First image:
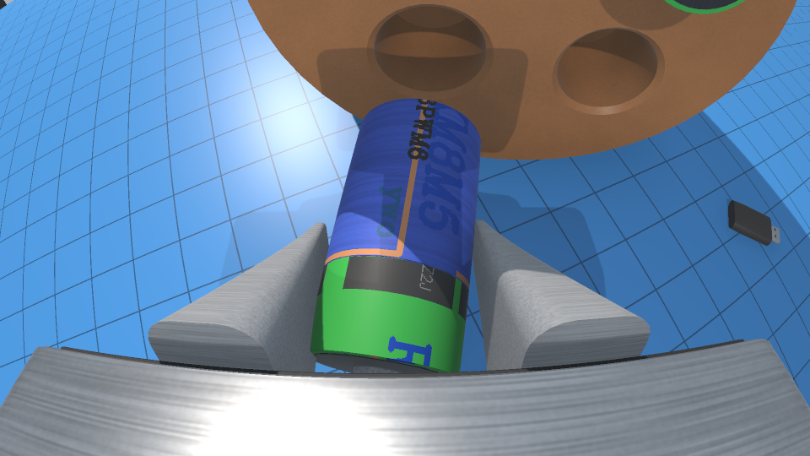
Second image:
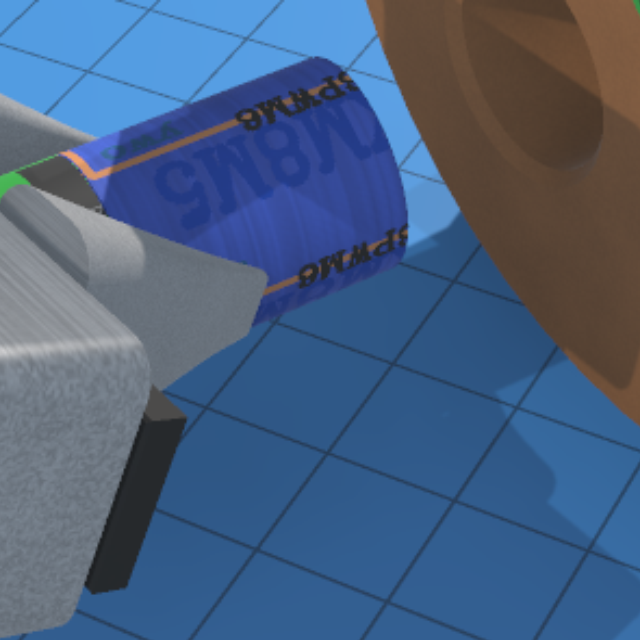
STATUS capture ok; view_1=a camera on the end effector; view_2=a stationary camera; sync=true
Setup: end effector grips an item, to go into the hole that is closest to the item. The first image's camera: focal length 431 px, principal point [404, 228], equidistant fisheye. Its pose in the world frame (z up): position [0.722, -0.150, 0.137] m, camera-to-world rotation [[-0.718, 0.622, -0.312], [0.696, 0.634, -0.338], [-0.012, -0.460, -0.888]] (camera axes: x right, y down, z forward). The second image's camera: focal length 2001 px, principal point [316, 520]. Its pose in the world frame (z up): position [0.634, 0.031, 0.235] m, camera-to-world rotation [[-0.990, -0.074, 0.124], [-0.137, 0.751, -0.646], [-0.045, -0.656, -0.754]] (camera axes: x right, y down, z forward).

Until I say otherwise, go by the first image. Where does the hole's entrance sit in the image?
[429, 56]

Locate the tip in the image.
[420, 140]

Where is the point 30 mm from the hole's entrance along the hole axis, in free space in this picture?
[426, 129]

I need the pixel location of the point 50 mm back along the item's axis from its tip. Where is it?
[389, 322]

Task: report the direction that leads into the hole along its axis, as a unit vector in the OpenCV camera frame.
[0.07, -0.89, 0.46]

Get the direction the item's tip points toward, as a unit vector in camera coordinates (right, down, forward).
[0.15, -0.88, 0.45]

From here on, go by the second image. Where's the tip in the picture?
[352, 163]

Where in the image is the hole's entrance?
[520, 67]

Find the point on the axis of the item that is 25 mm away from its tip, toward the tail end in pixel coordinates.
[202, 223]

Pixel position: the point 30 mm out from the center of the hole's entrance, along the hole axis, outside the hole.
[357, 144]

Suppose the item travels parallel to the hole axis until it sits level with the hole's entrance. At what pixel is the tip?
[513, 88]

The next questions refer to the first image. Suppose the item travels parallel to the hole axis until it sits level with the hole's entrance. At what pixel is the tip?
[424, 67]

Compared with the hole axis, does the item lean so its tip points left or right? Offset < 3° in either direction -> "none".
Right

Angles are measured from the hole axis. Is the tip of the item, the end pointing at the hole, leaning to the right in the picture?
Yes

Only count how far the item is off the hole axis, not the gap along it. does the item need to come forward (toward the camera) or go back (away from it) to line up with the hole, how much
forward, 4.7 mm

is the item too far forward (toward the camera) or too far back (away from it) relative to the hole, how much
too far back, 4.7 mm

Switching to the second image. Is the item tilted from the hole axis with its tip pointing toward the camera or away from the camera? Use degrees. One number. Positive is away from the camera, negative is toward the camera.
-4

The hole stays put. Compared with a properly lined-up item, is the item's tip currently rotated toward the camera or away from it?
The tip is rotated 4° toward the camera.
